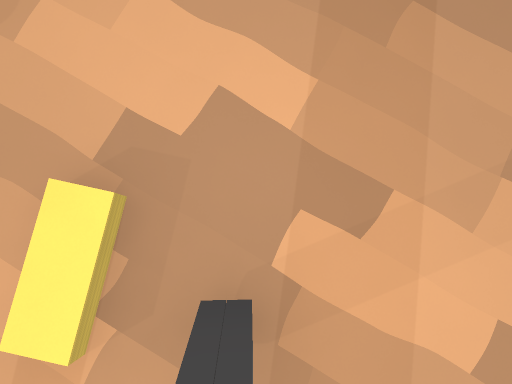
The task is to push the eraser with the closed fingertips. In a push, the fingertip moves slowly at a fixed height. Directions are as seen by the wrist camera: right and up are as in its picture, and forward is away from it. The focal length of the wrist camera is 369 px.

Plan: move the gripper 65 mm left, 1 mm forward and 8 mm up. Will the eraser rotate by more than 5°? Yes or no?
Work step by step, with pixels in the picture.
The push goes from (227, 325) to (50, 301).
In the picture, it goes mostly left.
The center of mass is at (67, 267).
The push's line passes below the center of mass.
Pushing left, below the center of mass, turns it clockwise.
Answer: Yes
